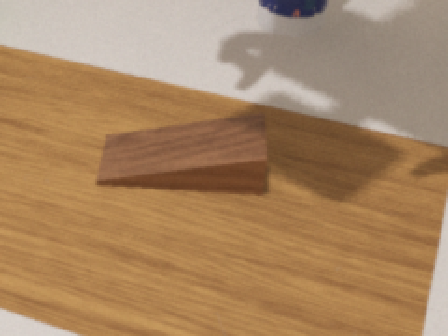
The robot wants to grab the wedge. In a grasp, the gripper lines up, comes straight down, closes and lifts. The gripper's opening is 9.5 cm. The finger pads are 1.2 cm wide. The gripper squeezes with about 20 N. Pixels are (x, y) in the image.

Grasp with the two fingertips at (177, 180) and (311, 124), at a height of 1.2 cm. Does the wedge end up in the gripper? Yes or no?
No
